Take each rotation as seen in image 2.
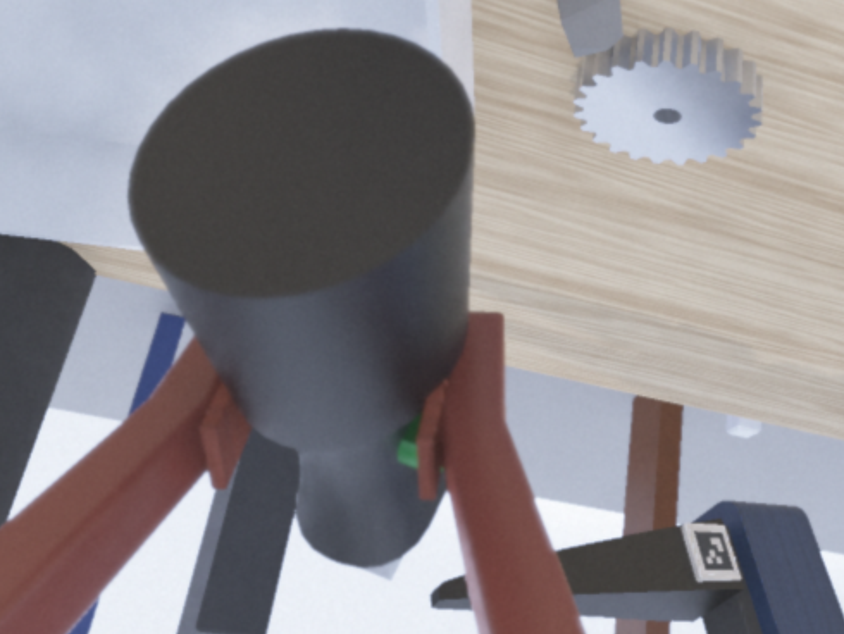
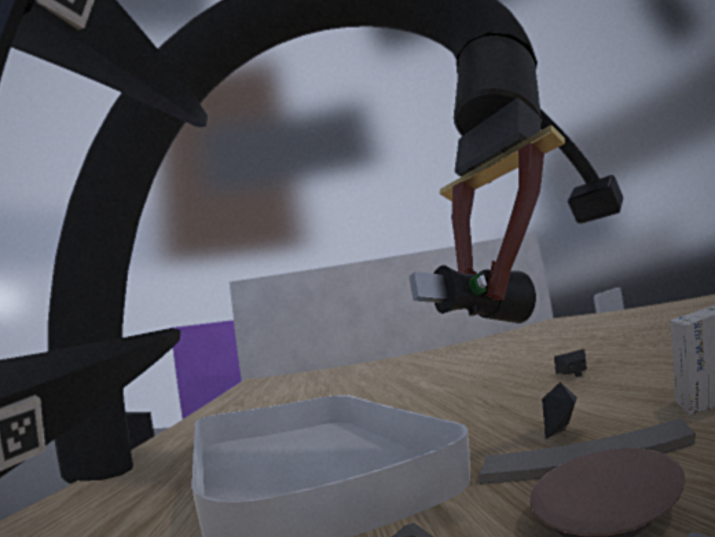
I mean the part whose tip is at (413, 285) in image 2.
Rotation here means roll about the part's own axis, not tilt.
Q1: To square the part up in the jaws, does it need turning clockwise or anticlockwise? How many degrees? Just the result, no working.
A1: Clockwise, 18 deg
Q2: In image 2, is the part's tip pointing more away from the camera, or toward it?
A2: Toward
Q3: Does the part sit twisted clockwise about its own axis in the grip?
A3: No
